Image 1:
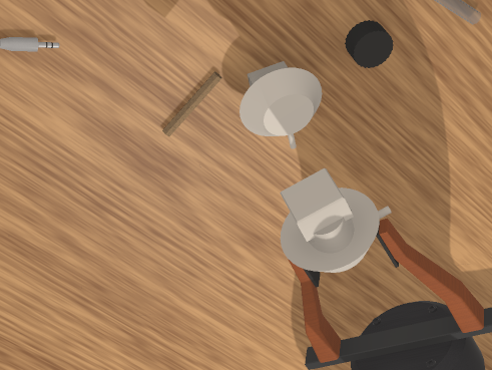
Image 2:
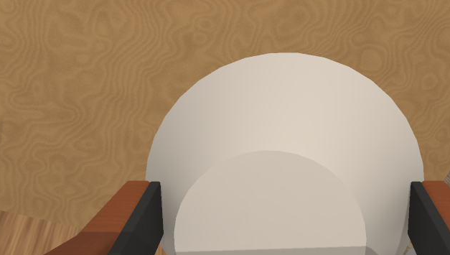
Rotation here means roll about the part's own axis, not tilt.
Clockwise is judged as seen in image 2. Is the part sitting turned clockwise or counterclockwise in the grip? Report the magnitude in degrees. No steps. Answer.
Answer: clockwise, 25°
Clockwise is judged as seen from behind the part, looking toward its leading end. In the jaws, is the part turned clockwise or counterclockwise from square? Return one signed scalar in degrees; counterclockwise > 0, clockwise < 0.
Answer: -25
